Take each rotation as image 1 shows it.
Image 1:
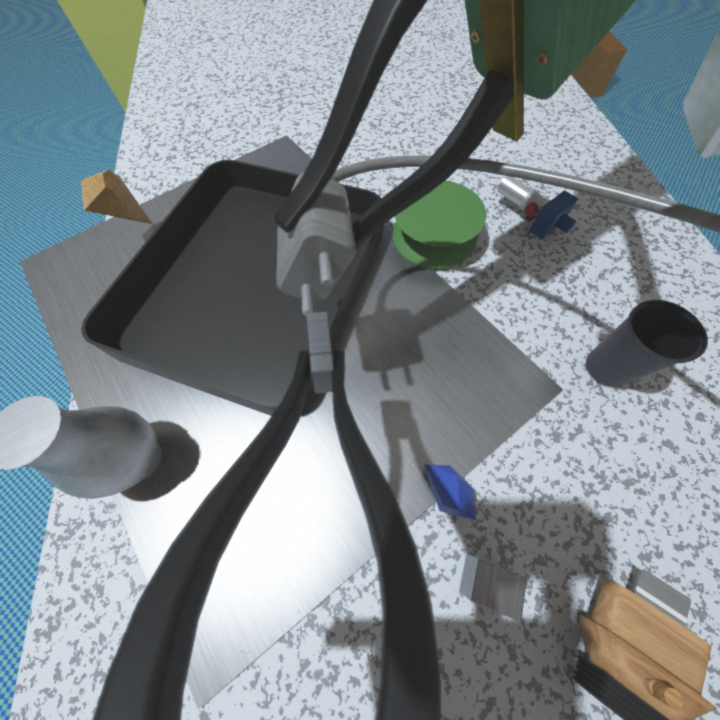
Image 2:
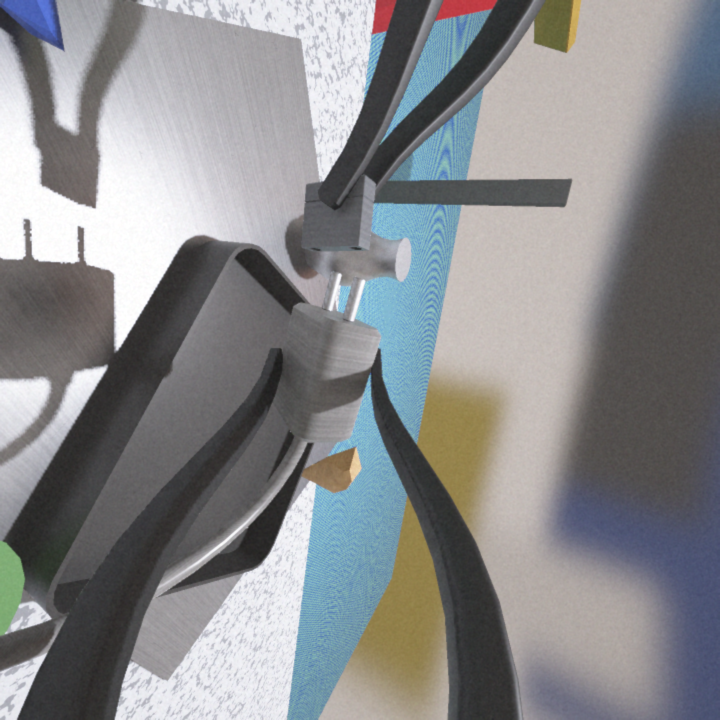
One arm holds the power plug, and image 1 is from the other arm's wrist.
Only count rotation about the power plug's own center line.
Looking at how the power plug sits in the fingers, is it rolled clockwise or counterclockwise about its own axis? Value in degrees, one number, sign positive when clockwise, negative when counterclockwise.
-31
